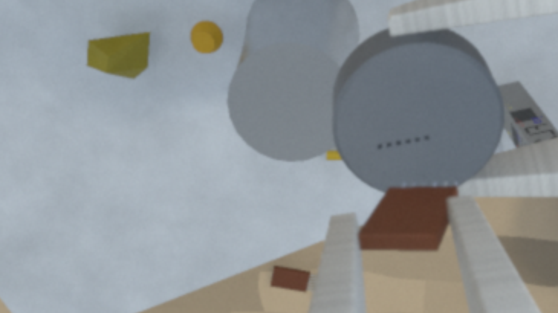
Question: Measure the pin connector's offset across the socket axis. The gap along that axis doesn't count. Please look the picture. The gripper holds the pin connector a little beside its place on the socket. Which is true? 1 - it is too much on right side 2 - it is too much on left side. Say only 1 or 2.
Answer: 1
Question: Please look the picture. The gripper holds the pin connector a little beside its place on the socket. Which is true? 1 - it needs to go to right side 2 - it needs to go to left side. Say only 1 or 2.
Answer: 2
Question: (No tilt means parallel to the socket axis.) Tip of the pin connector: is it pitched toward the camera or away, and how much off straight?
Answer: Away, 13°
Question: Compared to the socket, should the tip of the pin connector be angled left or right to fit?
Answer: Left.
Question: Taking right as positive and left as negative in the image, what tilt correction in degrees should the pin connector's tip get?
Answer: -16°
